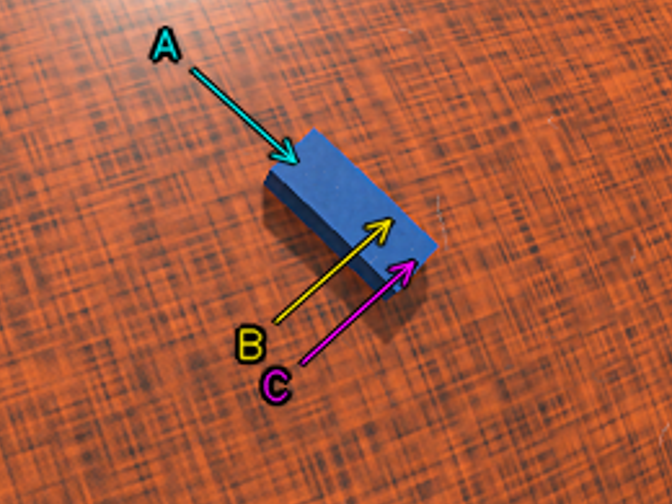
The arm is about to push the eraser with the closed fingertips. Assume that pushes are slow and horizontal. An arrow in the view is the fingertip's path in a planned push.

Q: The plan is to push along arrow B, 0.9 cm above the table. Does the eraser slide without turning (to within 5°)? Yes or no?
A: No
